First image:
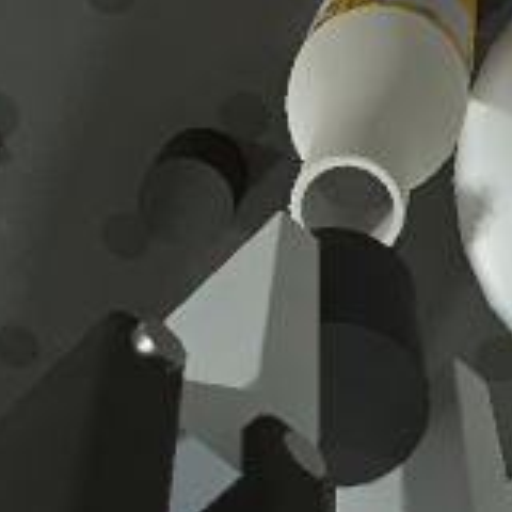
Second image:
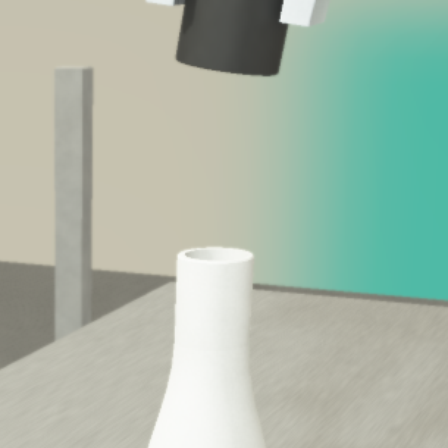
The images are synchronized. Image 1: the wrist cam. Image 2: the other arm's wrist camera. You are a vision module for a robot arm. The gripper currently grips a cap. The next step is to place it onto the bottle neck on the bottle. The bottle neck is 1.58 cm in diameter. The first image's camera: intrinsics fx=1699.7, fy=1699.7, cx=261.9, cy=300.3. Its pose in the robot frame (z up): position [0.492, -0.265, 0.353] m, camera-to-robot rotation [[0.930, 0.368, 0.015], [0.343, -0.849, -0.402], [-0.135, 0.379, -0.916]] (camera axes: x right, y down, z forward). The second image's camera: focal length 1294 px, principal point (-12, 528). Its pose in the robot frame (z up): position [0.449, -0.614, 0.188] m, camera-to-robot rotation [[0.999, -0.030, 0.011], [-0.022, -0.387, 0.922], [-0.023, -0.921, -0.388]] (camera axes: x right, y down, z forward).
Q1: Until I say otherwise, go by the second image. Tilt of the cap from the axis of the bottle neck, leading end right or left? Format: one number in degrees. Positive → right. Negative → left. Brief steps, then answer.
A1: Leading end at (226, 67)
10 mm back along its center line: (236, 13)
If it were straight, that would be at (228, 12)
The difference has a component of 7.7 px right
At about 5.2 px/mm, that's 7.7 / 5.2 = 1.5 mm
Its tail end leans asin(1.5 / 10) = 9° that way, so its leading end points left
=> -9

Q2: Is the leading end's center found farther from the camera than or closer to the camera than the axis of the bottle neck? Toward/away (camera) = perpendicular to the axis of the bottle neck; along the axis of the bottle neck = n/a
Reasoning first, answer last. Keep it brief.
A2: The second image: leading end at (226, 67), bottle neck at (215, 254)
The first image: leading end at (330, 305), bottle neck at (347, 210)
Let g be the gap along the axis, d the offset away from the second image's camera, and s the offset to the right in the second image
s ≈ 0.5 mm
In the second image it looks 36.4 mm out along the axis: 0.98 g + 0.19 d = 36.4
In the first image it looks 11.1 mm out along the axis: 0.34 g - 0.89 d + 0.29 s = 11.1
Solving: g = 36.8 mm, d = 1.8 mm
=> Farther
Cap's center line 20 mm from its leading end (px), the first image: (331, 396)
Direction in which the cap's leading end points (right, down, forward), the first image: [0.03, -0.48, 0.88]
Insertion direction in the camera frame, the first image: [0.13, -0.38, 0.92]
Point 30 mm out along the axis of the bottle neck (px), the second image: (222, 103)
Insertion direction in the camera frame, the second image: [0.02, 0.92, 0.39]
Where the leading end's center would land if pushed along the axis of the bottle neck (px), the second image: (218, 252)
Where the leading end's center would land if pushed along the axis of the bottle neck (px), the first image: (356, 202)

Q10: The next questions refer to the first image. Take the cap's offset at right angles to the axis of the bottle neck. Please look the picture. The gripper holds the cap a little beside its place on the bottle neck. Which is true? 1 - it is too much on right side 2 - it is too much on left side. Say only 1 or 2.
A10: 1
